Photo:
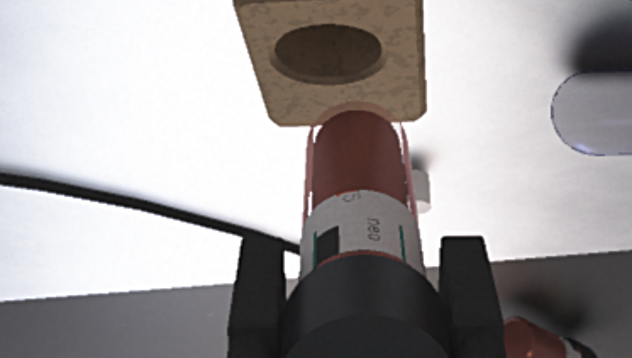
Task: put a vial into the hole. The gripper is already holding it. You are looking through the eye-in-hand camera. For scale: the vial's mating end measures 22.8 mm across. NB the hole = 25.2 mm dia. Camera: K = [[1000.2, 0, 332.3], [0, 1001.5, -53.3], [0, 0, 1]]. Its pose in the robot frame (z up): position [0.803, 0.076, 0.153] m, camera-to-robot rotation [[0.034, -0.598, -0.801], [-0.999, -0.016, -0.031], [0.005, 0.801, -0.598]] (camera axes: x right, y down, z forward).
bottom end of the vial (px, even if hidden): [356, 144]
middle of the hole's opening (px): [328, 56]
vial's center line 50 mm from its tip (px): [362, 292]
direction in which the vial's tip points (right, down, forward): [0.00, -0.33, 0.94]
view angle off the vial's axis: 30.6 deg
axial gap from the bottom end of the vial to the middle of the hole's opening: 21 mm
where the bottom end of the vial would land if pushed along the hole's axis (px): [355, 60]
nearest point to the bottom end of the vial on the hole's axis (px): [328, 140]

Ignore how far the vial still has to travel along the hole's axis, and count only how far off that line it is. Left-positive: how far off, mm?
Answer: -6 mm

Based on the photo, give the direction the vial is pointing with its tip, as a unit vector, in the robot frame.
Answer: [-0.56, -0.03, -0.83]

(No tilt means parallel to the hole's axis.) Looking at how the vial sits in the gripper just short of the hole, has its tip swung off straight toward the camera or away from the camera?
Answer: Its tip has swung 33.8° away from the camera.

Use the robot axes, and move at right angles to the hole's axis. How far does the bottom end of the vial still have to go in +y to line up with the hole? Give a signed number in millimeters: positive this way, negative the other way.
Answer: 6

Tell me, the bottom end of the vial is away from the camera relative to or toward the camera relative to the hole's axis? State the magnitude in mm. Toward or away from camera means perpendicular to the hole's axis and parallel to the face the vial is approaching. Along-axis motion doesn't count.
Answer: away, 2 mm

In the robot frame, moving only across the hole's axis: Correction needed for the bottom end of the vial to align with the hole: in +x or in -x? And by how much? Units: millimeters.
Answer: +x, 2 mm
